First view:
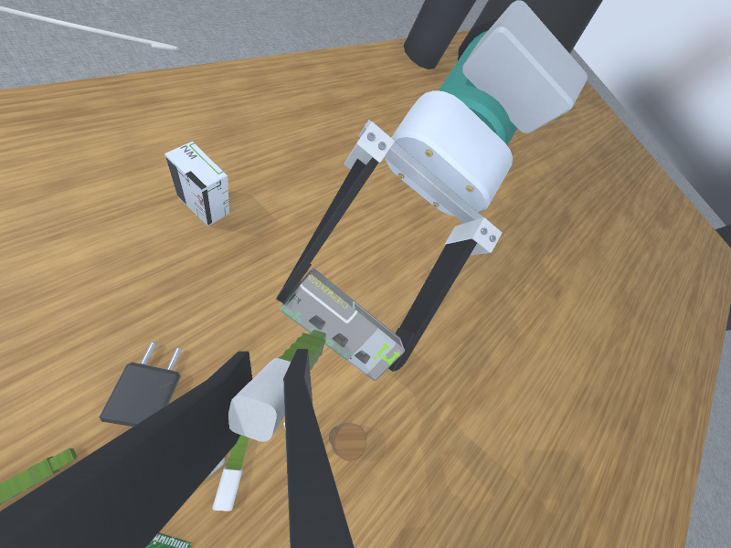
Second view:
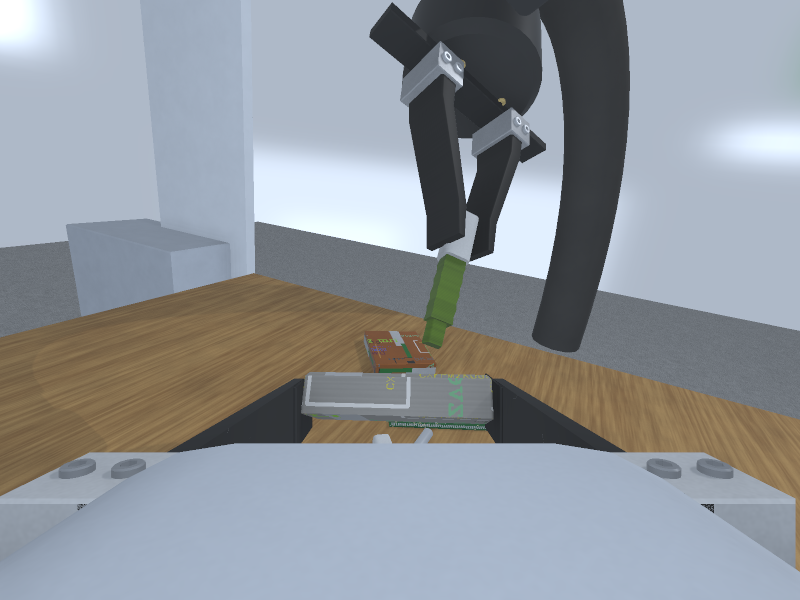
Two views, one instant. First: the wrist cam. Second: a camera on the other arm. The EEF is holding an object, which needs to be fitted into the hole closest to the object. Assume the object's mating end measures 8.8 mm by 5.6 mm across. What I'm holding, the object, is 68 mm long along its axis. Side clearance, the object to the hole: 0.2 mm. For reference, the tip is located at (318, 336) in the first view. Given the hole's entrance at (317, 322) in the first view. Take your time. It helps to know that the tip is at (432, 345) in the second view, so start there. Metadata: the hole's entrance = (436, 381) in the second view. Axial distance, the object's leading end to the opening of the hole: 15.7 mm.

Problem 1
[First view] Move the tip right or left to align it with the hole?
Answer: left

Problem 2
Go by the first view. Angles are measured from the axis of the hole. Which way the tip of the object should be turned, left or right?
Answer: It should be turned to the left.

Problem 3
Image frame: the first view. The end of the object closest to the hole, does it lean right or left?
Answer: It leans right.

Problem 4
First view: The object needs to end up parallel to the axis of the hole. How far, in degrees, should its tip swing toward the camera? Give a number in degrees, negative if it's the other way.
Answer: 5

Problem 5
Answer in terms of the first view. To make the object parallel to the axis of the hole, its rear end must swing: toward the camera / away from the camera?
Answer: away

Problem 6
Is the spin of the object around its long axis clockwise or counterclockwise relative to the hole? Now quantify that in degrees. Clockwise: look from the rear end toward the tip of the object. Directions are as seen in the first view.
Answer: 27° counterclockwise

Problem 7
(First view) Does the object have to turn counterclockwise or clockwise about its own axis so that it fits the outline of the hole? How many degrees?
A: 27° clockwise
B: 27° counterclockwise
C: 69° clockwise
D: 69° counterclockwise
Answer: A
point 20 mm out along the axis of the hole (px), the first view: (314, 339)
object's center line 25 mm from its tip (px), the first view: (302, 356)
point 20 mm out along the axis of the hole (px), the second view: (436, 336)
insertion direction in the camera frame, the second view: [-0.03, 0.93, -0.37]
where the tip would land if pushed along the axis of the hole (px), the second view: (432, 381)
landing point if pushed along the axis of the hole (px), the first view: (321, 323)

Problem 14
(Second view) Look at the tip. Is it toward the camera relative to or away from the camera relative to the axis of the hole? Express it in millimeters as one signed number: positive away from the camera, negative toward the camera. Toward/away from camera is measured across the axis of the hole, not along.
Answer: -0.8

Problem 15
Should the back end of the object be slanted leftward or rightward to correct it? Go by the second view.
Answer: It should be slanted leftward.
